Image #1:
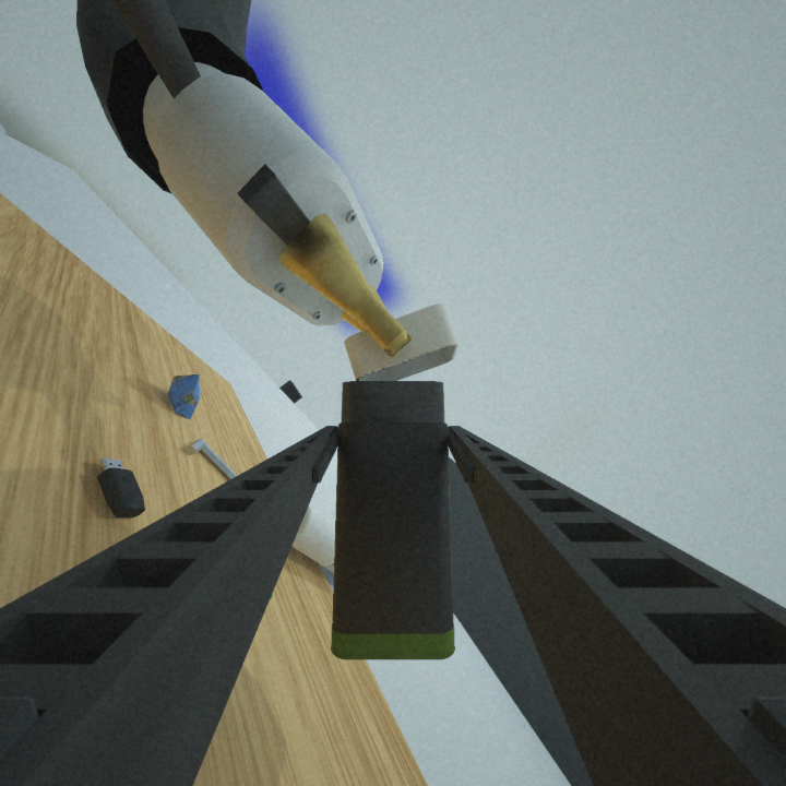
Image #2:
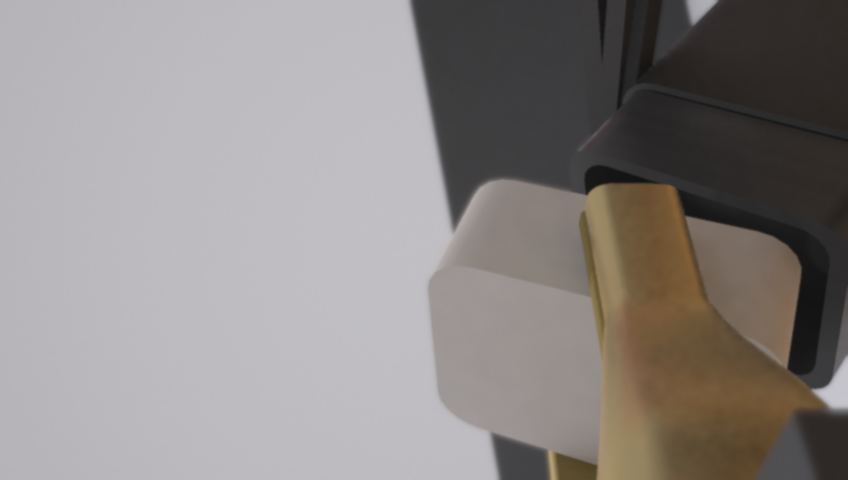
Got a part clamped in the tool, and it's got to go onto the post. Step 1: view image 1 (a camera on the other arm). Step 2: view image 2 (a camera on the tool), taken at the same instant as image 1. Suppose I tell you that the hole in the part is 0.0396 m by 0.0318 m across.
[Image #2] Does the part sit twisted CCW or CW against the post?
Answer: It sits twisted 8° CW.

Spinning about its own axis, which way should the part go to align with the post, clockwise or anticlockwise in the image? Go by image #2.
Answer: It should go anticlockwise.

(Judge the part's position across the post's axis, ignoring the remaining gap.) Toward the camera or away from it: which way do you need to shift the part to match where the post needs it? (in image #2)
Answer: Toward

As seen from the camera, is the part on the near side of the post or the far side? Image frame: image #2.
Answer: far

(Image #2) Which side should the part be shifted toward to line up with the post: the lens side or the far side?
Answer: the lens side

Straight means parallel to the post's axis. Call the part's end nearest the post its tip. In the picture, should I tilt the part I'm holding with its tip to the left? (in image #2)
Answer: No

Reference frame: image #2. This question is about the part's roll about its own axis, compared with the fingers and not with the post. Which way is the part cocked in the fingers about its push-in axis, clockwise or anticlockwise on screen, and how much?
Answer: anticlockwise, 4°

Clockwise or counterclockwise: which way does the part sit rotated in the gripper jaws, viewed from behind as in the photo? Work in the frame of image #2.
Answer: Counterclockwise

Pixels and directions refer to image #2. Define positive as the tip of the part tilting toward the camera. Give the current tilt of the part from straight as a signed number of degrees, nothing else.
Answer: -9

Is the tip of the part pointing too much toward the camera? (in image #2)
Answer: No

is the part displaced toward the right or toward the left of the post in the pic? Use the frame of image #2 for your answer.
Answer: toward the left

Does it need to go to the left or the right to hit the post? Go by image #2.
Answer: right
